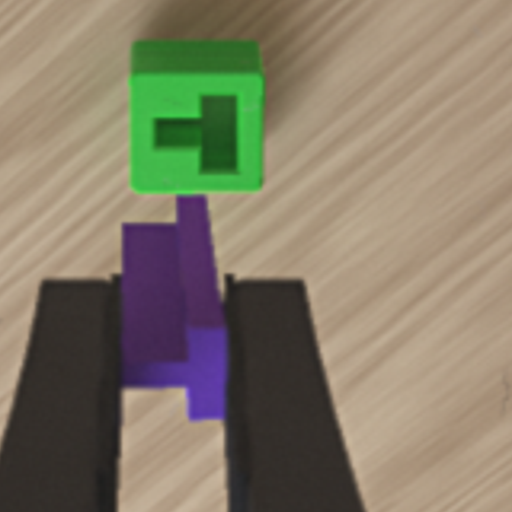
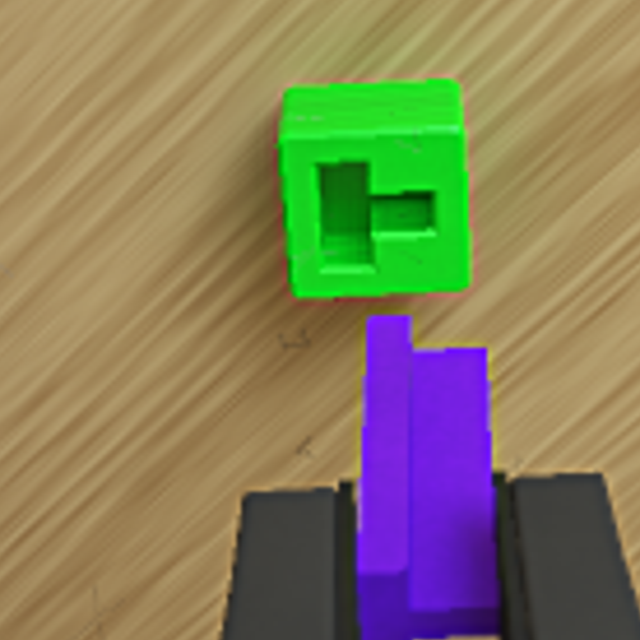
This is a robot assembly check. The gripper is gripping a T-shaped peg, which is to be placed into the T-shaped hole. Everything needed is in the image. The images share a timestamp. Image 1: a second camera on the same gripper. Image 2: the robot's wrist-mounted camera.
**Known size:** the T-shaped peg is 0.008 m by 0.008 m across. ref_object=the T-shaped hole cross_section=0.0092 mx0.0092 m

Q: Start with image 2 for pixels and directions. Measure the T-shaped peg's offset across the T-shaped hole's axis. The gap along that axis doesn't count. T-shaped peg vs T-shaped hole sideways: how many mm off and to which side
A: 3.7 mm, right
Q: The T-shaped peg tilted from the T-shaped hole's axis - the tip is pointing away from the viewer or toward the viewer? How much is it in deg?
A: 3° toward
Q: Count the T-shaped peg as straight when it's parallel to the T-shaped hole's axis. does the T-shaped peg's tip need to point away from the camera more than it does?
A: yes
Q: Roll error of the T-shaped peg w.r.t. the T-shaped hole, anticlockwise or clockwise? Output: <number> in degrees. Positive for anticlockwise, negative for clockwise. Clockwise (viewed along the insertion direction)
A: 0
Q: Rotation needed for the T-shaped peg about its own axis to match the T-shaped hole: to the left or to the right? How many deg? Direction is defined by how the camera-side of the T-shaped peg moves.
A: 0°
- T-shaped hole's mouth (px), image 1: (196, 133)
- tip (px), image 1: (164, 233)
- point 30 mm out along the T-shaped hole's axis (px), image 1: (204, 266)
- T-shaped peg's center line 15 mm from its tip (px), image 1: (169, 305)
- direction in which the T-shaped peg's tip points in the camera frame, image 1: [-0.03, -0.26, 0.96]
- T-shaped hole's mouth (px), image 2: (376, 216)
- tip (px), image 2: (429, 363)
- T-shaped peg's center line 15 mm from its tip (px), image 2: (429, 495)
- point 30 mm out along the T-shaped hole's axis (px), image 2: (376, 415)
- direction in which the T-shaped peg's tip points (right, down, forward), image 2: [-0.02, -0.51, 0.86]
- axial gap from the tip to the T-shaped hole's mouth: 23.4 mm
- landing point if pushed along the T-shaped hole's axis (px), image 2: (422, 214)
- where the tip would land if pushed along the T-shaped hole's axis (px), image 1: (163, 133)
